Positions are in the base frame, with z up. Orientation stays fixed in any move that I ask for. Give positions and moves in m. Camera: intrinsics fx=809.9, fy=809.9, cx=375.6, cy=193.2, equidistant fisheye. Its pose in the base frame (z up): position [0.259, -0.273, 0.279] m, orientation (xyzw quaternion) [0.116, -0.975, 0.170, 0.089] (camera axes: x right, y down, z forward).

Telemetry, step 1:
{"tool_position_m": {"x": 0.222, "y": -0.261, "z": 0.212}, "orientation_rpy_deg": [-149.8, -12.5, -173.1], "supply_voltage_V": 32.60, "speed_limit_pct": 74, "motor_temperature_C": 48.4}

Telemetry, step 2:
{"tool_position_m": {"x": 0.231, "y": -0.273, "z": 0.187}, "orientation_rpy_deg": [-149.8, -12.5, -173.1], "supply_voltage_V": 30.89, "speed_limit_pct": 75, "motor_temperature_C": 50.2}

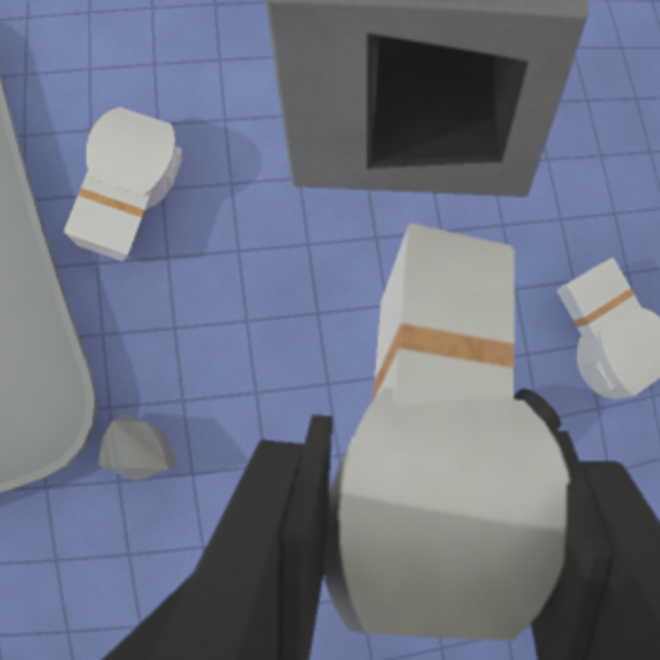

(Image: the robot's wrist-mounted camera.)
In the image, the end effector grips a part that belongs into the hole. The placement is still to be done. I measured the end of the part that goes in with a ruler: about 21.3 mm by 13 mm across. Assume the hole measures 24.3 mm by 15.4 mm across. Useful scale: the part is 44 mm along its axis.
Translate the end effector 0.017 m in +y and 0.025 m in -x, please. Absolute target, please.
{"x": 0.206, "y": -0.256, "z": 0.187}
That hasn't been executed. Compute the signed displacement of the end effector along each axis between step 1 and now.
{"x": 0.009, "y": -0.012, "z": -0.025}
